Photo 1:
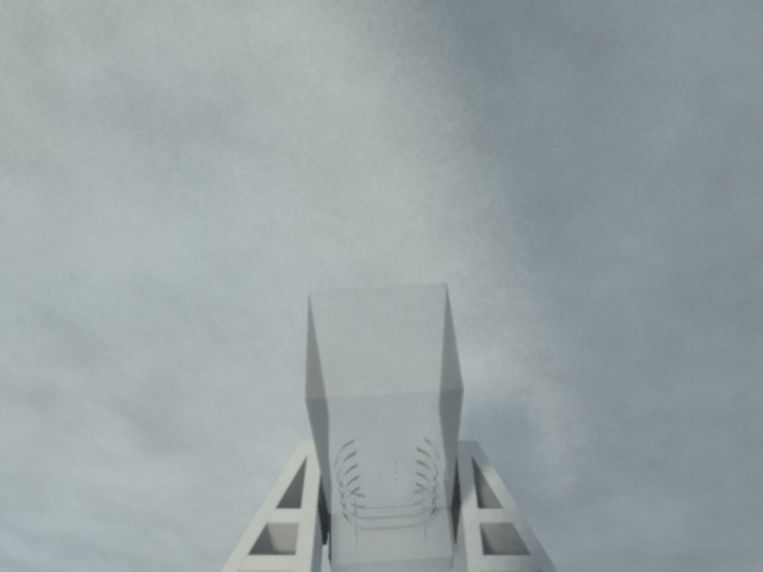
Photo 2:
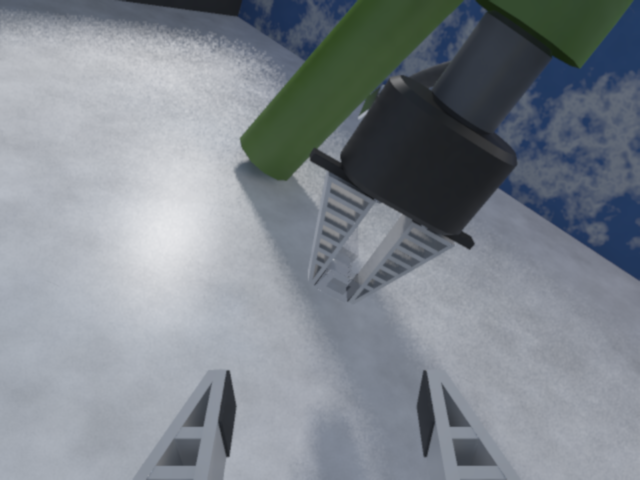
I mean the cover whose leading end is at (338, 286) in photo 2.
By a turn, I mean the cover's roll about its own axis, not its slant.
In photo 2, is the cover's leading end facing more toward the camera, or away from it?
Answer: toward
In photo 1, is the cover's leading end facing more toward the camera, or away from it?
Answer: away
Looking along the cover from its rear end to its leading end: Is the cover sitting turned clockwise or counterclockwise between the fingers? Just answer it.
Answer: counterclockwise
